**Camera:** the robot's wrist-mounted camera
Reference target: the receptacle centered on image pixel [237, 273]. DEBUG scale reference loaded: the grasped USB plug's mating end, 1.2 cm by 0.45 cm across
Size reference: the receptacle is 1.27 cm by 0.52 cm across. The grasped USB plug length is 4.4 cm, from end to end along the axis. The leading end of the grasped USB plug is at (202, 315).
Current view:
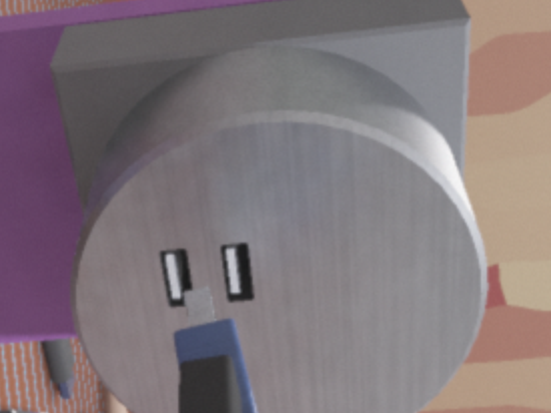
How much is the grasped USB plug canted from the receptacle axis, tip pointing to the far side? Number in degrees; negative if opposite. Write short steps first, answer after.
If it were straight, the grasped USB plug would be seen about 35° from end-on
It's seen about 37° from end-on
Its tail end leans 37 - 35 = 2° to the far side, so its tip points to the near side
Answer: -2
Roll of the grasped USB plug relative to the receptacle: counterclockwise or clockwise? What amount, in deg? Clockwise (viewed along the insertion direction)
4° counterclockwise
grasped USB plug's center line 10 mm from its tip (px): (209, 350)
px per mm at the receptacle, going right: 5.3
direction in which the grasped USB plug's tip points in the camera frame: [-0.12, -0.66, 0.74]
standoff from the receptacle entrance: 13.9 mm
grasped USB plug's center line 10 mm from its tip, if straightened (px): (200, 349)
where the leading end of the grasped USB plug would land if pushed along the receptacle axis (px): (204, 273)
